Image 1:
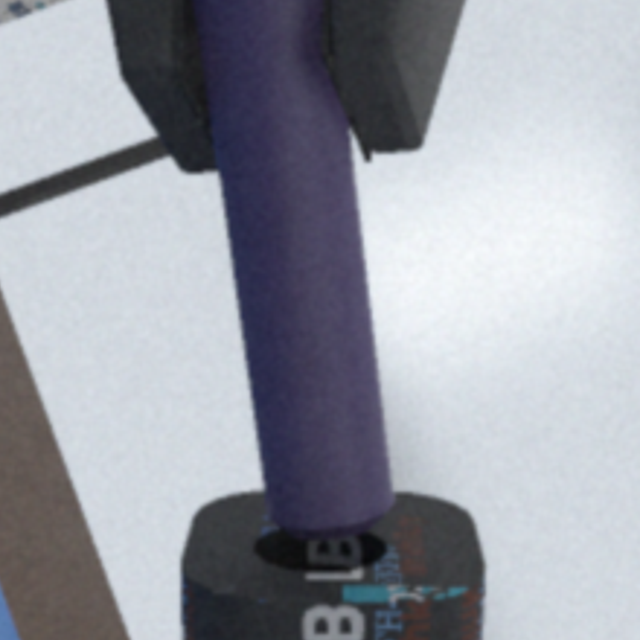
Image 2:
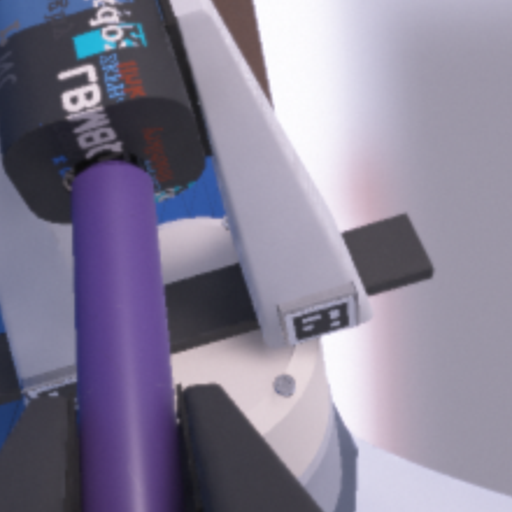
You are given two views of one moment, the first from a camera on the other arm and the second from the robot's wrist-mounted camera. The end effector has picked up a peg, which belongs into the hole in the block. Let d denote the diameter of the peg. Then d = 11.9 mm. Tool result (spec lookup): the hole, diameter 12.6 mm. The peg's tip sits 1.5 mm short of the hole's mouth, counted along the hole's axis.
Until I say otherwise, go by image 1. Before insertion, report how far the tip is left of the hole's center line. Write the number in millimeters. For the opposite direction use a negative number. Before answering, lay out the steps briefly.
Tip at (333, 525), hole at (320, 547)
Gap along the axis ≈ 1.5 mm
Pushed straight in, it lands at (332, 540)
Its miss has a component of 12.1 px right
Scale that way ≈ 10.74 px/mm
Offset = 12.1 / 10.74 = 1.1 mm
Final answer: -1.1
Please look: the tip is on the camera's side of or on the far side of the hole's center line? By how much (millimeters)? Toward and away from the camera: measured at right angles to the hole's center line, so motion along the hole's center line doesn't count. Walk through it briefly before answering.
Image 1: tip at (333, 525), hole at (320, 547)
Image 2: tip at (111, 176), hole at (105, 176)
Let g be the gap along the axis, d the offset away from image 1's camera, and s the offset to the right in image 1
s ≈ 1.1 mm
In image 1 it looks 2.1 mm out along the axis: 0.93 g + 0.36 d = 2.1
In image 2 it looks 0.2 mm out along the axis: 0.85 g - 0.52 d - 0.07 s = 0.2
Solving: g = 1.5 mm, d = 1.9 mm
Final answer: 1.9 mm to the far side
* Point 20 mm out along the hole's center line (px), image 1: (323, 336)
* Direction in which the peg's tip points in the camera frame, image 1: [0.12, 0.95, 0.29]
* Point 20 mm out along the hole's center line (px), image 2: (133, 300)
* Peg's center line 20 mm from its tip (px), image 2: (119, 307)
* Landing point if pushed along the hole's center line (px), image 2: (109, 167)
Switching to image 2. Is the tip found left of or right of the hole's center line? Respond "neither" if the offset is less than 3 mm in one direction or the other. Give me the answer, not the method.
neither
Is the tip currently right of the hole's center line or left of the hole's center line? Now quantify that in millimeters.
0.9 mm right
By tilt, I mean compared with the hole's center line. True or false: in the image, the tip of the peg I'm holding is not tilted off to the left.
True
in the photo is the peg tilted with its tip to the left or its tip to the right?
right
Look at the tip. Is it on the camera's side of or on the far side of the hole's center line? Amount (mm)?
2.0 mm to the camera's side
